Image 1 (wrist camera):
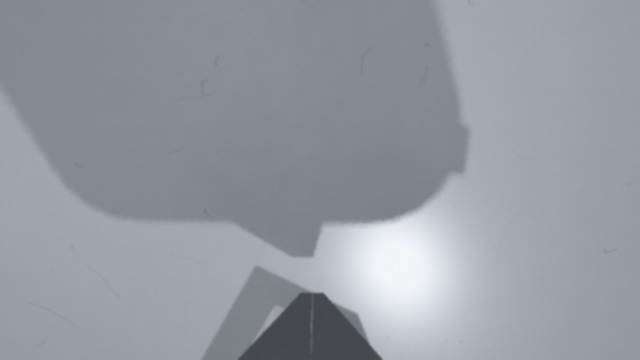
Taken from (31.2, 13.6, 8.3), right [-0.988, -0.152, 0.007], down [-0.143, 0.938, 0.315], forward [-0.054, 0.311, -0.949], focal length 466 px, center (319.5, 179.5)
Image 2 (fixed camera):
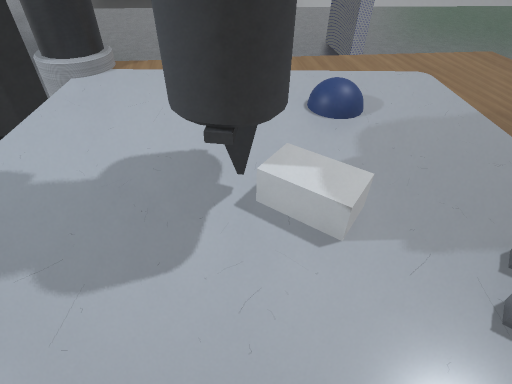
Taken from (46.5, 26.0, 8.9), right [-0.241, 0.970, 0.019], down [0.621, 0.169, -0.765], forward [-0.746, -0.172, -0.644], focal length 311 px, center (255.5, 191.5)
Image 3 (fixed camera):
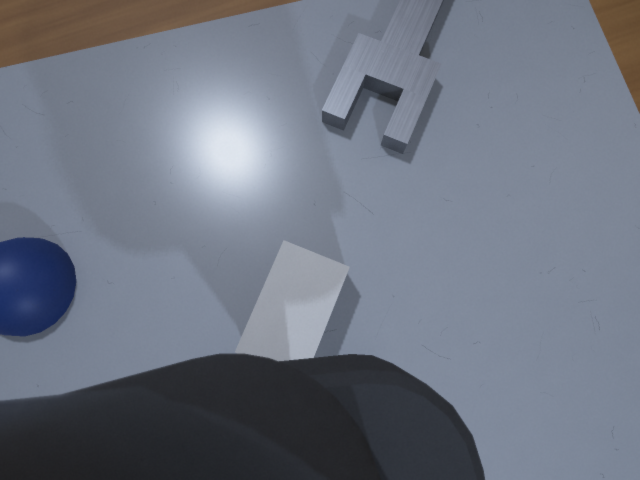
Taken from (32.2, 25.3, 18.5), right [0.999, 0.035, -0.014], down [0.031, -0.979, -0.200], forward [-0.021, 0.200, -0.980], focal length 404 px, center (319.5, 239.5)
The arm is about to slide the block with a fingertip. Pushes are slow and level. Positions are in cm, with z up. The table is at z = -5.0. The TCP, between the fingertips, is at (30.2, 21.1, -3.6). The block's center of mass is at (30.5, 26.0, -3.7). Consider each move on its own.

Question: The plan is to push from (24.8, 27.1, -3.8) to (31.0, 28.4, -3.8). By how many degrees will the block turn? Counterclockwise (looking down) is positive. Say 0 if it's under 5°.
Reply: -33

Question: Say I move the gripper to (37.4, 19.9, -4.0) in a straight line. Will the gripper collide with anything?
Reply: No.

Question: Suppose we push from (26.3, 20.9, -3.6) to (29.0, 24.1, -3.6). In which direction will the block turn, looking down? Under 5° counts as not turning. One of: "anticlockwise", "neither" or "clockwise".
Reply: neither
